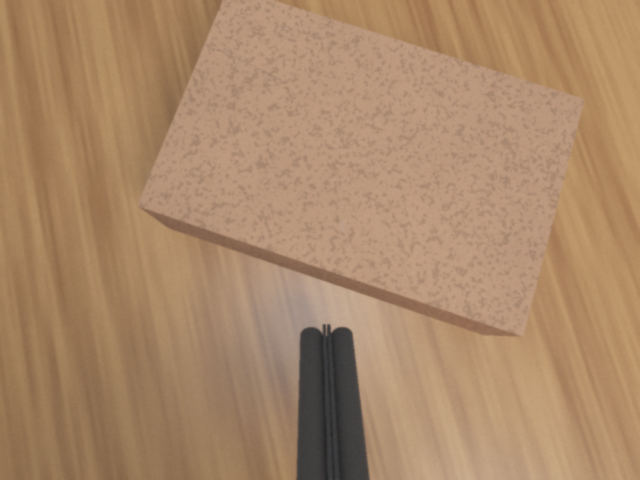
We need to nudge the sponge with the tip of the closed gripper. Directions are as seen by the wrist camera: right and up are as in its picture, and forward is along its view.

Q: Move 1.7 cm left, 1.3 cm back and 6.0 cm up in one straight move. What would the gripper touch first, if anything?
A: The sponge

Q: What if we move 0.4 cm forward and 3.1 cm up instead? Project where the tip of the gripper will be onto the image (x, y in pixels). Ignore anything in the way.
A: (325, 236)

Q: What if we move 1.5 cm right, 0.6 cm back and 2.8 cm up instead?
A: (389, 244)

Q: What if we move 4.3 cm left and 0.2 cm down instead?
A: (151, 369)

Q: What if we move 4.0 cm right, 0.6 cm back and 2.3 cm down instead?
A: (497, 464)
